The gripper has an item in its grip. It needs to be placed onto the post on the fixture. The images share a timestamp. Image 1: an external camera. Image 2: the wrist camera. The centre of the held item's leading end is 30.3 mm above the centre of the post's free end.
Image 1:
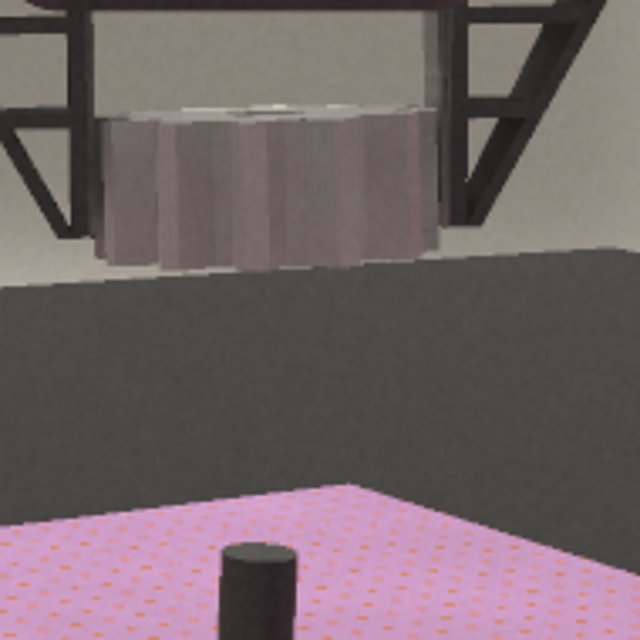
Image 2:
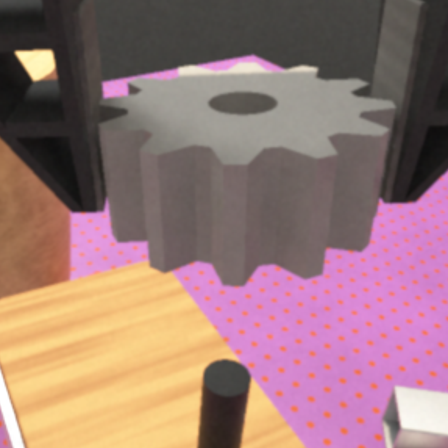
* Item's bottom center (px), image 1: (267, 253)
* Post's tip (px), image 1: (259, 552)
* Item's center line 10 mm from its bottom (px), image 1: (265, 157)
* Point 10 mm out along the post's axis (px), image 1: (264, 455)
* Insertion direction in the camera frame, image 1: [-0.05, 1.00, 0.00]
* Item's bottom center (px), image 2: (240, 208)
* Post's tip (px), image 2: (227, 376)
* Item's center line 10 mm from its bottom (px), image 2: (242, 138)
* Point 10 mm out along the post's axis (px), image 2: (232, 332)
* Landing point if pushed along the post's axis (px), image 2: (223, 362)
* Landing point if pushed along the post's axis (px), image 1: (254, 544)

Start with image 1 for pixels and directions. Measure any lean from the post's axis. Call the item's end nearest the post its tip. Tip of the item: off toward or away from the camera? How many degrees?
Toward, 2°

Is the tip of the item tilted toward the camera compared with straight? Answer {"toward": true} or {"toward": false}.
{"toward": true}

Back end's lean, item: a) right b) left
b

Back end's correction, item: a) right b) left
a

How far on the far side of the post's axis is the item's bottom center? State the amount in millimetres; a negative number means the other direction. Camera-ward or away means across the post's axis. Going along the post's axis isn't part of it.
3.2

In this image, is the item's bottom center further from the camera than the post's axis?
Yes
